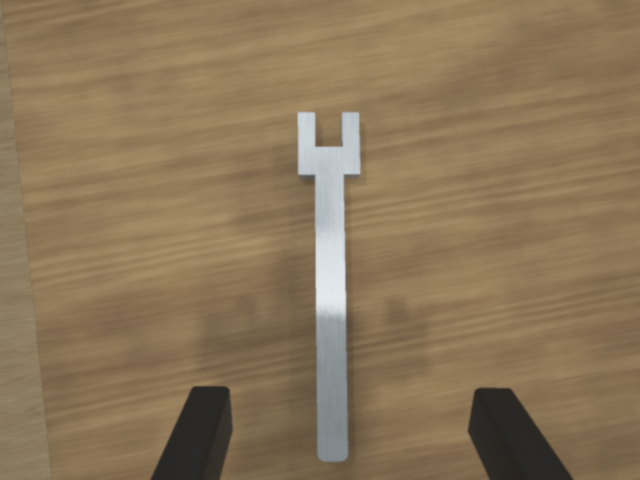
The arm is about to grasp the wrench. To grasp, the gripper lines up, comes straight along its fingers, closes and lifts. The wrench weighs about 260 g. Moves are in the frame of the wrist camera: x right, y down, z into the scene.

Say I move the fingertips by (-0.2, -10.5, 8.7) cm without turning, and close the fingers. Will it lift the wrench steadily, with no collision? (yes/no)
no

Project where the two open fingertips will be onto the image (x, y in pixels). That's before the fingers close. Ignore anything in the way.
(266, 125) and (398, 126)
